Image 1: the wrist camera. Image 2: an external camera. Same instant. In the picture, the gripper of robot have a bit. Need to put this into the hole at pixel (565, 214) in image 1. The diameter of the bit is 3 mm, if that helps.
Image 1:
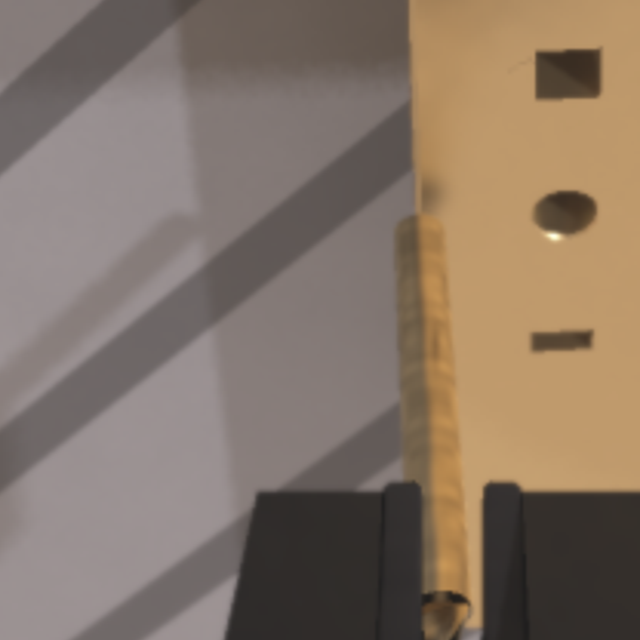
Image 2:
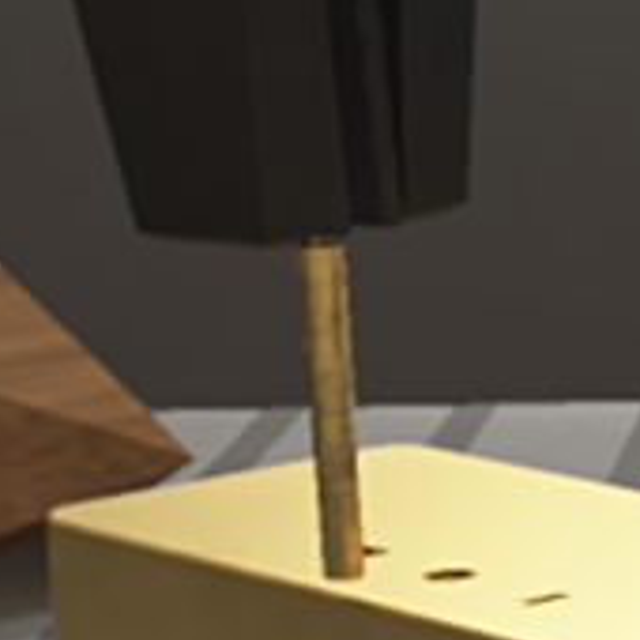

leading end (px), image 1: [419, 229]
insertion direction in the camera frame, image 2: [0.02, 0.98, 0.17]
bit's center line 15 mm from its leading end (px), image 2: [329, 369]
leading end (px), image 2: [344, 579]
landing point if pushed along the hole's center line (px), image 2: [345, 595]
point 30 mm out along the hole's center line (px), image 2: [430, 162]
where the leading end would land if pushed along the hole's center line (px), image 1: [418, 213]
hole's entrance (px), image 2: [449, 575]
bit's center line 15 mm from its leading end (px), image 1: [431, 451]

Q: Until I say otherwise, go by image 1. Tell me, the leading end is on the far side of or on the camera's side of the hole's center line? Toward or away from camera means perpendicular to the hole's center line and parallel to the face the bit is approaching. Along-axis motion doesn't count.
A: camera's side

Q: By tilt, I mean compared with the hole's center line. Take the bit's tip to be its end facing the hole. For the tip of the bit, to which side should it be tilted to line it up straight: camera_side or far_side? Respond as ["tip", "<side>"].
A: ["tip", "camera_side"]
